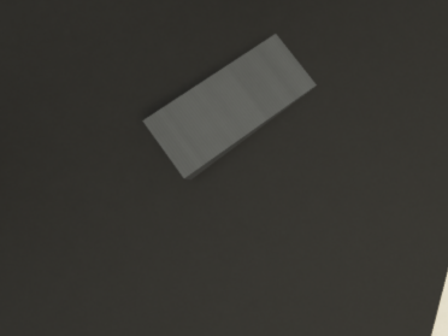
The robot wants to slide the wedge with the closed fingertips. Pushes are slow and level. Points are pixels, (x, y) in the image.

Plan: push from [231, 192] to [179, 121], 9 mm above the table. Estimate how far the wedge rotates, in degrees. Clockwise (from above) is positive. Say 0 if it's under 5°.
36
